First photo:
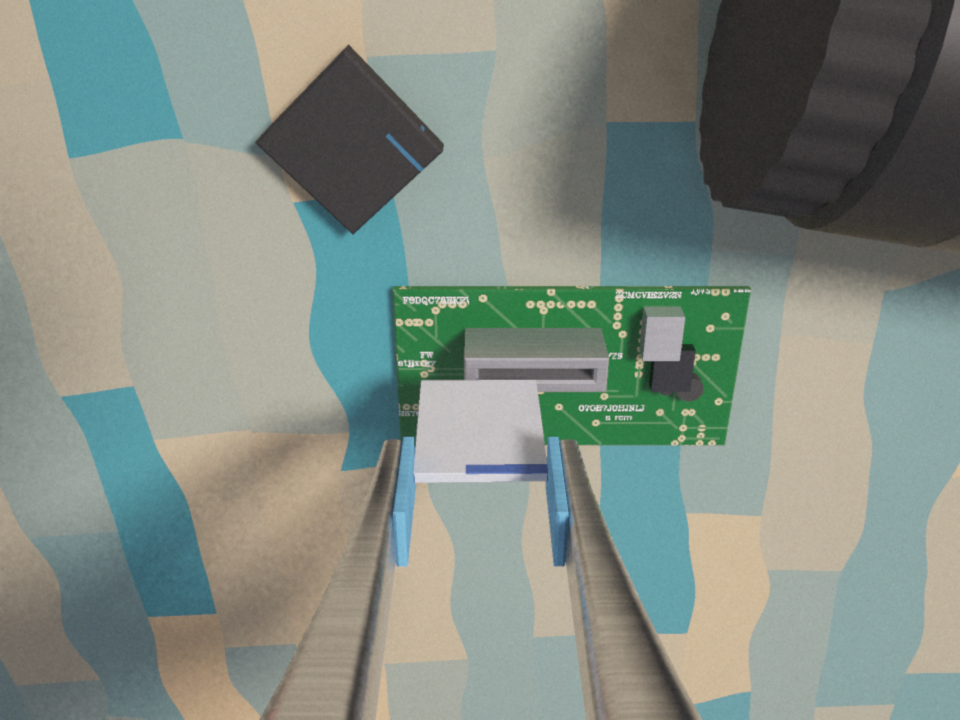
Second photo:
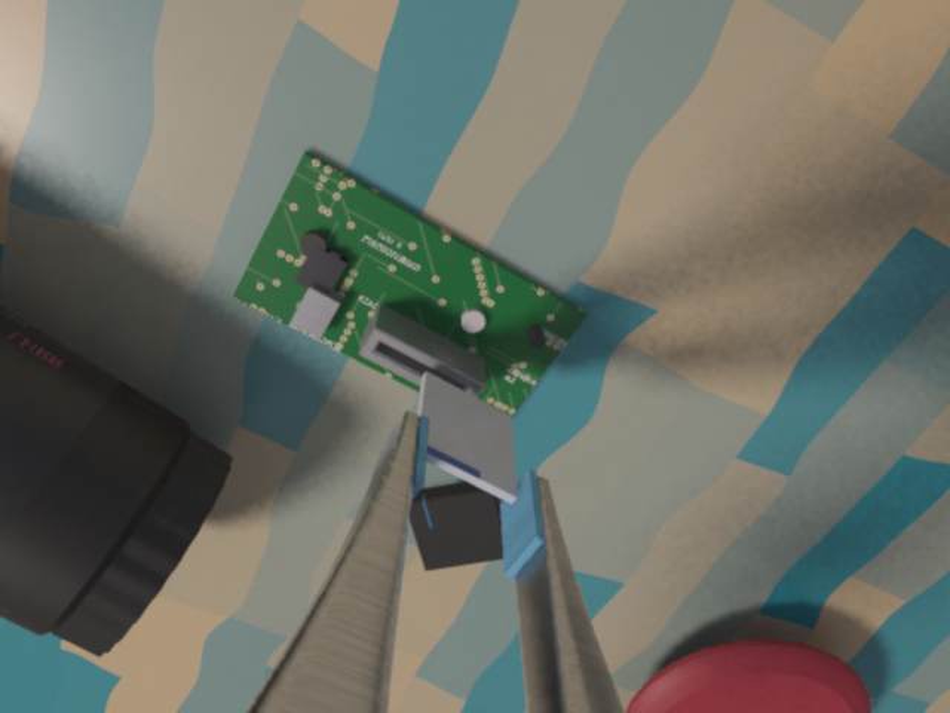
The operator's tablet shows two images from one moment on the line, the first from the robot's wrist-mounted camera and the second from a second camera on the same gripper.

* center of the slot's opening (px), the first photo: (536, 376)
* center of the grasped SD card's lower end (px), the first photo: (478, 384)
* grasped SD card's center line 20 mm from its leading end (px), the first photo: (480, 439)
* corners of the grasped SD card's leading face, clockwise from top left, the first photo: (421, 380), (535, 379), (535, 387), (421, 388)
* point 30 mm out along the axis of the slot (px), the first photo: (545, 460)
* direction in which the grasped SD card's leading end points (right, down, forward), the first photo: [-0.02, -0.49, 0.87]
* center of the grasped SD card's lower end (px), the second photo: (467, 396)
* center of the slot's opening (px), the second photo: (422, 370)
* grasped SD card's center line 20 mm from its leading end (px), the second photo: (466, 443)
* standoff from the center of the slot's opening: 2.4 mm
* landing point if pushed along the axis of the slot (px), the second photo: (467, 391)
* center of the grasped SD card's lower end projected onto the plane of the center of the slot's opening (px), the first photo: (478, 378)
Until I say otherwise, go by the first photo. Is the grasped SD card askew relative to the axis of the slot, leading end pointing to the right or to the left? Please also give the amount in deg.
1° left
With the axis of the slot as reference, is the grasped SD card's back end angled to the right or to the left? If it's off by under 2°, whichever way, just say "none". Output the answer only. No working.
none
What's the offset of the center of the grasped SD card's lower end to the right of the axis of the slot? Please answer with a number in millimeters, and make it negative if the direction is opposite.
-12.2
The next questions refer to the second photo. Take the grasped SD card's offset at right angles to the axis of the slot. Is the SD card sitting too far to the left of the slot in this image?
No
